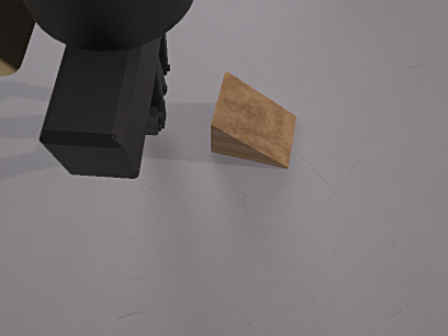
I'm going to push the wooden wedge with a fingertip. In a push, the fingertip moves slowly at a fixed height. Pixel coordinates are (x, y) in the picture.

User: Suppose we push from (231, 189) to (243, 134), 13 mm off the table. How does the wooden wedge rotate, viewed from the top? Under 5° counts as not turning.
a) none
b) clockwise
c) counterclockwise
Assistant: a
